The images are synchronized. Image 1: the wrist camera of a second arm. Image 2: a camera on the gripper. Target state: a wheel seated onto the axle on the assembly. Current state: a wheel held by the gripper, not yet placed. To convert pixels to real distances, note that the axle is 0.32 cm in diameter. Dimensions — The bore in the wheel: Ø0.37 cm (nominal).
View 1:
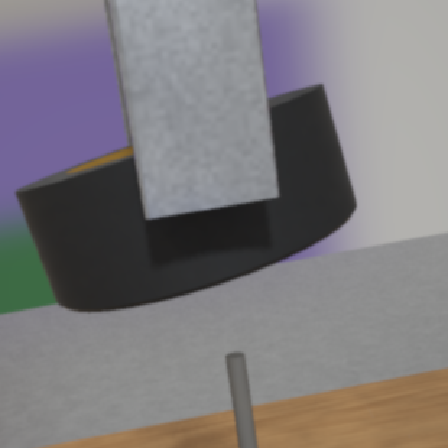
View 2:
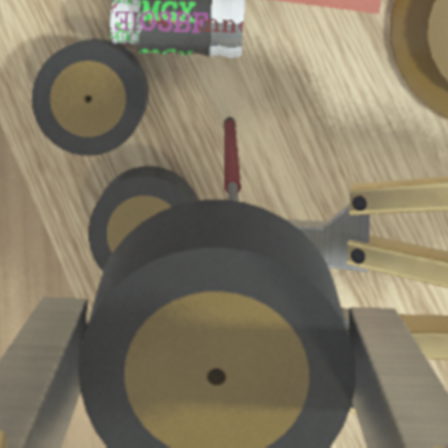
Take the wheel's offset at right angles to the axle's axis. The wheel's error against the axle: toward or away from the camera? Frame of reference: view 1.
Away
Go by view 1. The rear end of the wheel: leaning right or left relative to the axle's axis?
left
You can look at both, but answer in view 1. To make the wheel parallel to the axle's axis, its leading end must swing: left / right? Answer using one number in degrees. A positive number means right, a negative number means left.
-9
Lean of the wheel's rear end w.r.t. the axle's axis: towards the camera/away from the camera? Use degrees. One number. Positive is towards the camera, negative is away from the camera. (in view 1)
1
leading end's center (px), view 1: x=202, y=251
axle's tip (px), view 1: x=235, y=355
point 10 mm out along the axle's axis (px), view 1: x=226, y=298
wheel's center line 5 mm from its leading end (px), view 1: x=193, y=224
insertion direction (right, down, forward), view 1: [0.17, 0.97, 0.19]
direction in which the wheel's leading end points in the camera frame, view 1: [0.33, 0.92, 0.20]
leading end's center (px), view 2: x=216, y=311
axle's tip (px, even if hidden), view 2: x=236, y=268
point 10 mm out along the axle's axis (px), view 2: x=237, y=286
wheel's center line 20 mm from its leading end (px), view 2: x=216, y=376
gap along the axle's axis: 17.7 mm
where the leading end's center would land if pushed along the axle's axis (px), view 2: x=217, y=278
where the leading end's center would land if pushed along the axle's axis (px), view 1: x=217, y=349
